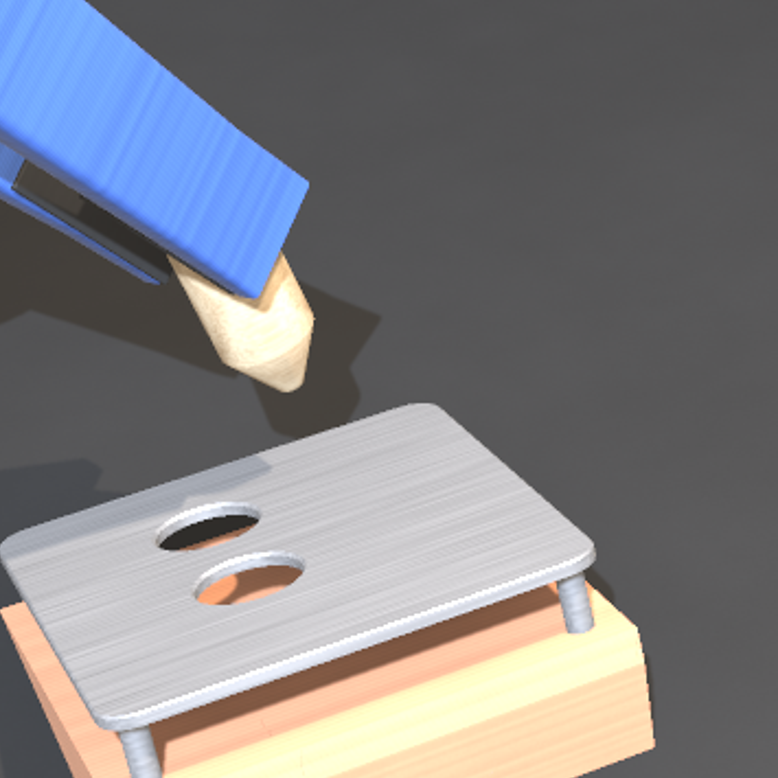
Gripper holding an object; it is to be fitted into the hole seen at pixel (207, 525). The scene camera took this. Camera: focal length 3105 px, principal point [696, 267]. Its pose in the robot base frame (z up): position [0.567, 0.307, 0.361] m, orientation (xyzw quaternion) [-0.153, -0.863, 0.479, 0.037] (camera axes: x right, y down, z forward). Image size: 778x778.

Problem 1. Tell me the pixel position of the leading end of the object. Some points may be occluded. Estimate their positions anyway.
[291, 384]
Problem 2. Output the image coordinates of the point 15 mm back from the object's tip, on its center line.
[258, 319]
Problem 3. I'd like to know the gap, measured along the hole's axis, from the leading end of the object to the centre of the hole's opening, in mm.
18.9 mm
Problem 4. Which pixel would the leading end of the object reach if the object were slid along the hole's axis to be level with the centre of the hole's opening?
[314, 476]
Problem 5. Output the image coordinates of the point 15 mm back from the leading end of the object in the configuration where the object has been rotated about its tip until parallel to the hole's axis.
[272, 309]
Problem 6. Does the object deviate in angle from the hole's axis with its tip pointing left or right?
right
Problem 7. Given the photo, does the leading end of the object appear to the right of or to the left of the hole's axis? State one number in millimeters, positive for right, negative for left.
21.4
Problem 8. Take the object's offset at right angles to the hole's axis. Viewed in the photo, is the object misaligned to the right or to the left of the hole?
Right
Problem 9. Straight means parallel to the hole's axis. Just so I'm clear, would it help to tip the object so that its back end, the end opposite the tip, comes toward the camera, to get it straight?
No
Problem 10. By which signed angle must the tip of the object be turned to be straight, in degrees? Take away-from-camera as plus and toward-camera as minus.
-9°
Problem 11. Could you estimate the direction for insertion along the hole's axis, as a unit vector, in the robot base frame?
[-0.03, 0.25, -0.97]
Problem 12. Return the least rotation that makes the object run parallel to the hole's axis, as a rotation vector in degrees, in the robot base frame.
[8, -12, -3]
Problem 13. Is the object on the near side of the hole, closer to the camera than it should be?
No
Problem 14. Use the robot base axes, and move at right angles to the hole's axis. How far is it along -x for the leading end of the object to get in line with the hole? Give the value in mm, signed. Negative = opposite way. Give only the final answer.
-21.8
